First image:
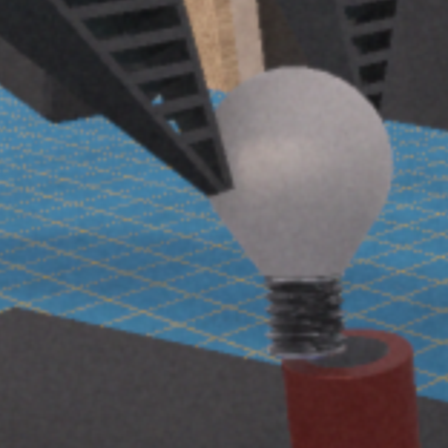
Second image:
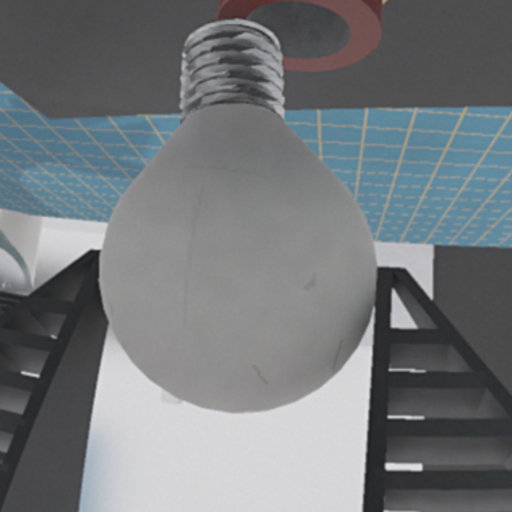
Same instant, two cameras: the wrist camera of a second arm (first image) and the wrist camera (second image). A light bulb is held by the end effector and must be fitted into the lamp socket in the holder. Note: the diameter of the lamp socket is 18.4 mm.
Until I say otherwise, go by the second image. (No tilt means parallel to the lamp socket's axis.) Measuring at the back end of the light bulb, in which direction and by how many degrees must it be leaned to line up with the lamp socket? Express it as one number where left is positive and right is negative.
+8.0°
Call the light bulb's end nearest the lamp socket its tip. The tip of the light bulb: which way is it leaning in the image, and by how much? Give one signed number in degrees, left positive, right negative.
8.0°
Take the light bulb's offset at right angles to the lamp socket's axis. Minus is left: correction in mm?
11 mm
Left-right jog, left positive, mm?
-11 mm
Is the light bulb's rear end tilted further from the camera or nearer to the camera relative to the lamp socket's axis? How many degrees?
nearer, 8.3 deg
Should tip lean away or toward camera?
toward
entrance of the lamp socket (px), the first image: x=347, y=351
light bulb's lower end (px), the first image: x=307, y=352
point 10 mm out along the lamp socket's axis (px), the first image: x=343, y=308
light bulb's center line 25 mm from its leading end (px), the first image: x=301, y=233
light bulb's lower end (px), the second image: x=232, y=47
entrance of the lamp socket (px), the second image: x=297, y=32
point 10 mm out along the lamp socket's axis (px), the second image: x=291, y=83
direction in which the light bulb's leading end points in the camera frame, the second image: [-0.14, -0.89, 0.44]
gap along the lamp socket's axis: 4 mm
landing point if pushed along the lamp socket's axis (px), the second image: x=235, y=30
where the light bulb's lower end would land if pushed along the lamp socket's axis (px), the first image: x=309, y=367
